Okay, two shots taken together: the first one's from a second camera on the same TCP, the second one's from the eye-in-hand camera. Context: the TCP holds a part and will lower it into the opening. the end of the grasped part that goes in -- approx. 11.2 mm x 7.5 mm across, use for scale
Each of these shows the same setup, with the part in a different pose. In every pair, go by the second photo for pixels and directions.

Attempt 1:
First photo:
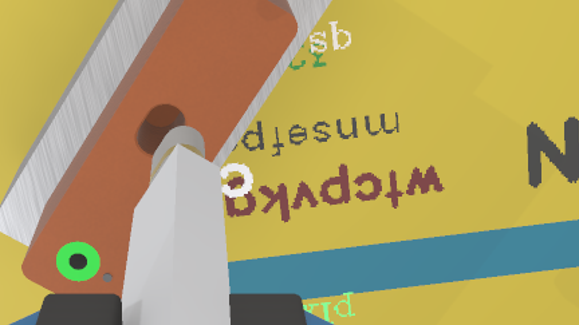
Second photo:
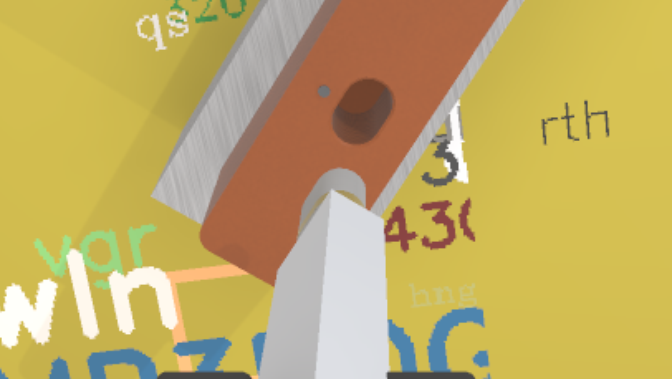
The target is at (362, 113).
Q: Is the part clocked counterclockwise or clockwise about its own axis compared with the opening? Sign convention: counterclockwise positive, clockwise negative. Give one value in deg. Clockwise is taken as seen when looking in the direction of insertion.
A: -1

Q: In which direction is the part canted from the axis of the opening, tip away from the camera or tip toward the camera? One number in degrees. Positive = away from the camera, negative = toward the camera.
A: 0

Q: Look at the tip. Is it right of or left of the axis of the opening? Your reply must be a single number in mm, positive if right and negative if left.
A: -4.2

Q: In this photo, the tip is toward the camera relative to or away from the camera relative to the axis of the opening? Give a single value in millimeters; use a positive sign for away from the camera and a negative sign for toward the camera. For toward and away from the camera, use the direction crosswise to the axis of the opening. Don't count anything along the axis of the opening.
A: 5.6

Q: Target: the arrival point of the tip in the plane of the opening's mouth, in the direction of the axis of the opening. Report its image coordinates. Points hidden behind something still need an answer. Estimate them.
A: (336, 144)

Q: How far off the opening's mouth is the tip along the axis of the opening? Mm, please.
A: 23.5 mm

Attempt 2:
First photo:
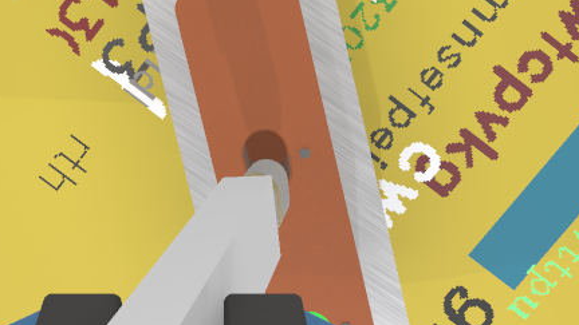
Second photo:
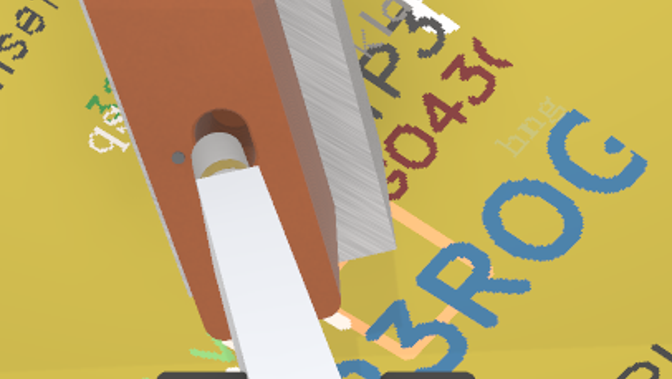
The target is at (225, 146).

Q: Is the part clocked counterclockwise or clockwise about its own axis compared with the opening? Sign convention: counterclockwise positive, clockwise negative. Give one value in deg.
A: -7

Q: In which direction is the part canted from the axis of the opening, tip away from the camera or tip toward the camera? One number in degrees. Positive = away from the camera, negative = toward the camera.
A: 4

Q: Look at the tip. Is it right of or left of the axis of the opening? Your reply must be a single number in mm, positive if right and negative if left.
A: -0.9

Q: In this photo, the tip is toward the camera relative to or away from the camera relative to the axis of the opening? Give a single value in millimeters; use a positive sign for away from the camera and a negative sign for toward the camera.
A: -2.2

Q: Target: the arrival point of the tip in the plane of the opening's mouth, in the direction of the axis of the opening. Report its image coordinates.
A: (220, 132)

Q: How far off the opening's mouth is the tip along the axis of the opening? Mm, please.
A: 8.3 mm

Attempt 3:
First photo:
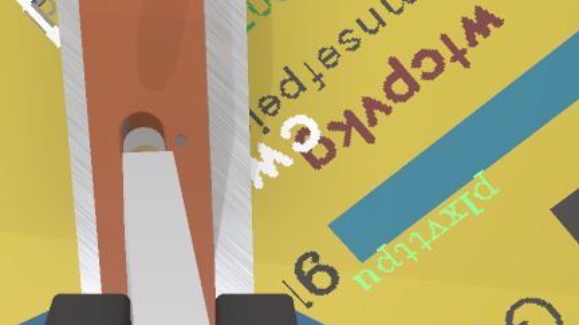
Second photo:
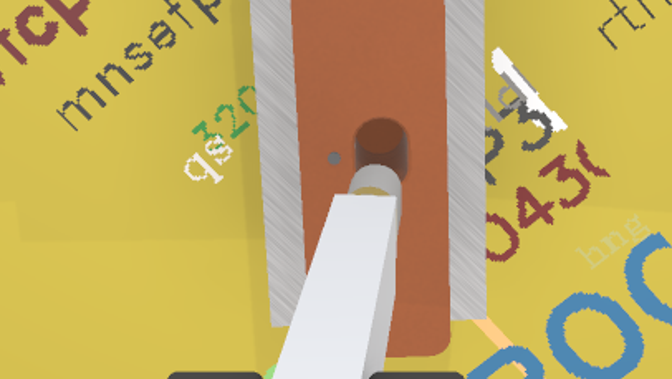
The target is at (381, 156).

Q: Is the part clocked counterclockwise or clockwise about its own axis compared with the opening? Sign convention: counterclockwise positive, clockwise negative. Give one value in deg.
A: -2

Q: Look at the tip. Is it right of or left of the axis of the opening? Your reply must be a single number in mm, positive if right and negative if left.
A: -0.9

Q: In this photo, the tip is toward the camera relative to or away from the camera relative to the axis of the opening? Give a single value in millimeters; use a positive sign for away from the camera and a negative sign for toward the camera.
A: 2.1

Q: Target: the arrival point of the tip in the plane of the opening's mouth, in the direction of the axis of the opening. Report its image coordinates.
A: (376, 169)

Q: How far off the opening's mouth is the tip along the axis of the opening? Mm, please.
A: 10.2 mm

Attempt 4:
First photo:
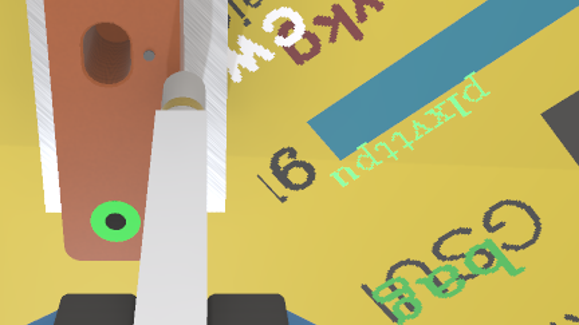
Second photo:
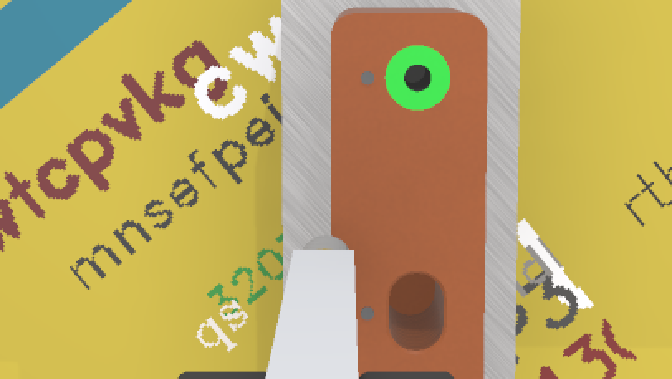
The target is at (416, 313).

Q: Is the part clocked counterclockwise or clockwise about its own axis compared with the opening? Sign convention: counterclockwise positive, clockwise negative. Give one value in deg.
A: 0

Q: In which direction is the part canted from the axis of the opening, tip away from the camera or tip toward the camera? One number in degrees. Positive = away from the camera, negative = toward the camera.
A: 1

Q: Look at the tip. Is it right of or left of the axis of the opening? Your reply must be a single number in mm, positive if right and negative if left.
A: -13.2

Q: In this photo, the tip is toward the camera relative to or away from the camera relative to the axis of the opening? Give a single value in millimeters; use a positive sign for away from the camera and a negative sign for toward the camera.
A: -7.8

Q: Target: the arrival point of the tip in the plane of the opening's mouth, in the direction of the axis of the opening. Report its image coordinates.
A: (326, 267)

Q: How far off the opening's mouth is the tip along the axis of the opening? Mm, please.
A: 0.3 mm
